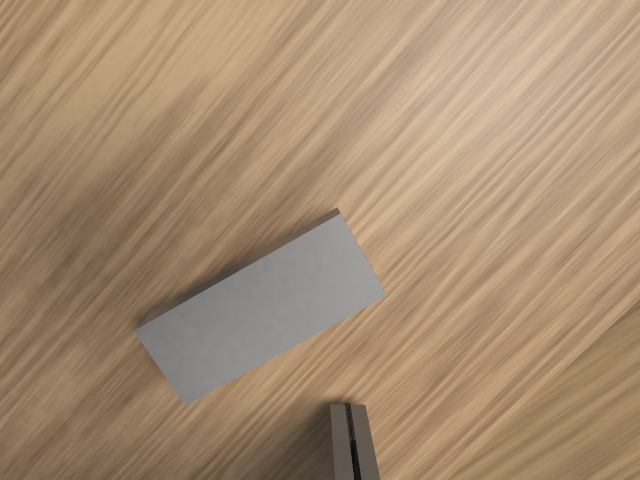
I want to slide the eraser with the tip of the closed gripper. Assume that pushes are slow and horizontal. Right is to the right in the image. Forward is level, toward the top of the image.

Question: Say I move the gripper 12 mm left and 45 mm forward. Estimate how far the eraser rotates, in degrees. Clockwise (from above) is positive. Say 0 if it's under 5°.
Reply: -40

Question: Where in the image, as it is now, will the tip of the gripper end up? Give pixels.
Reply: (298, 280)

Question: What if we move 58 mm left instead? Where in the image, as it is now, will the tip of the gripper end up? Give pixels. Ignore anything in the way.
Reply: (129, 444)
